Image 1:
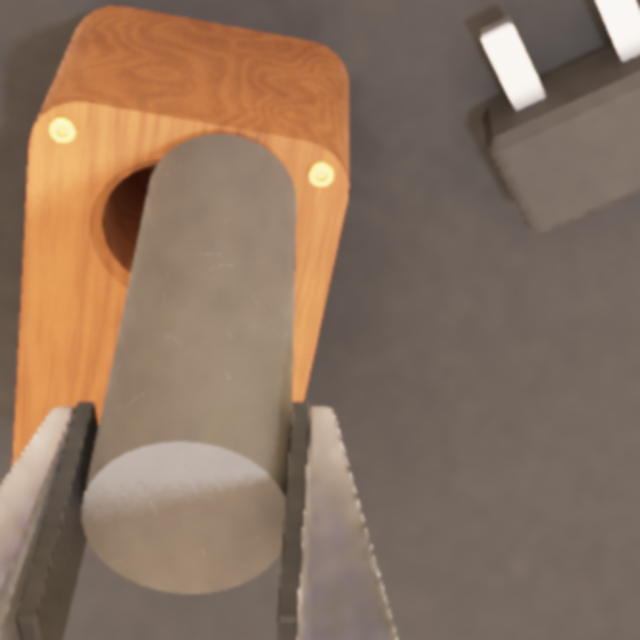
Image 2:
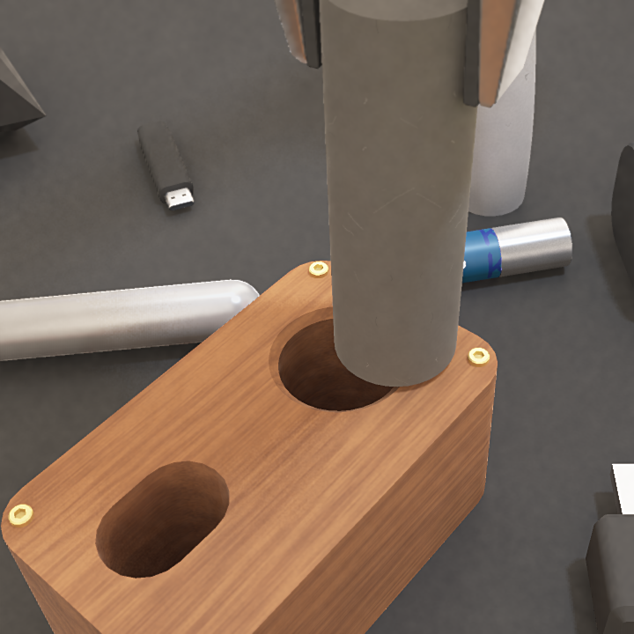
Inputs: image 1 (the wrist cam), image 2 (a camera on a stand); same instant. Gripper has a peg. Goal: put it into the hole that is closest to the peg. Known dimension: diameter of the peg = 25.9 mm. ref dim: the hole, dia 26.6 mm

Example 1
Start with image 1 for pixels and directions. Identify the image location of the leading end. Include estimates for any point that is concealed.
(222, 200)
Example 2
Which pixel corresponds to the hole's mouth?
(175, 234)
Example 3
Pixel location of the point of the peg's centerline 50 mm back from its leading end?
(203, 371)
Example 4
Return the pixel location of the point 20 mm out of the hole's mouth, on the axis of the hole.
(162, 295)
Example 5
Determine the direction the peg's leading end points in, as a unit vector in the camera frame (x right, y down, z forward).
[-0.03, -0.59, 0.80]
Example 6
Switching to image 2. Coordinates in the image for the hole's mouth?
(339, 356)
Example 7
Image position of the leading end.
(395, 339)
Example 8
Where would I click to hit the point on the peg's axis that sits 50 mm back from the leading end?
(399, 146)
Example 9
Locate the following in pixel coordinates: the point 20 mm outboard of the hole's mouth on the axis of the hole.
(335, 288)
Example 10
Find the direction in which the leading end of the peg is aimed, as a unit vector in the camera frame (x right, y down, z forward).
[0.04, 0.70, 0.72]
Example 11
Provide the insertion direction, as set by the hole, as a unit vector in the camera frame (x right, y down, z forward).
[0.06, 0.70, 0.71]
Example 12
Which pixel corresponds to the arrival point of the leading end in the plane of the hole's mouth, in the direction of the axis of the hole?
(395, 346)
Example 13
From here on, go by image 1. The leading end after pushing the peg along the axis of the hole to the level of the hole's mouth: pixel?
(223, 195)
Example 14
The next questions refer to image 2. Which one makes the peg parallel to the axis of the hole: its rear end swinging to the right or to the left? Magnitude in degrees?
left, 1°
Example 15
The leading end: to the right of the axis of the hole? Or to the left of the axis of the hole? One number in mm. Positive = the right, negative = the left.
12
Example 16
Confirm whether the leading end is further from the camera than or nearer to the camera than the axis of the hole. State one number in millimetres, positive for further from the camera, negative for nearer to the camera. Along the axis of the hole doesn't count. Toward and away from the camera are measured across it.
2
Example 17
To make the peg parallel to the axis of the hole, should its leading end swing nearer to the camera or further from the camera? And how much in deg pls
nearer, 1°
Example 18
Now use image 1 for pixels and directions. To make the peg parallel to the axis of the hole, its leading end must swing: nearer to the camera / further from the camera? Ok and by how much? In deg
0°
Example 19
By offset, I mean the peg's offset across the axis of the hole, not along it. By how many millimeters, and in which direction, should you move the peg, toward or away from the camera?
10 mm away from the camera
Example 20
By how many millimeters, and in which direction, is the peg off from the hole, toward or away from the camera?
10 mm toward the camera
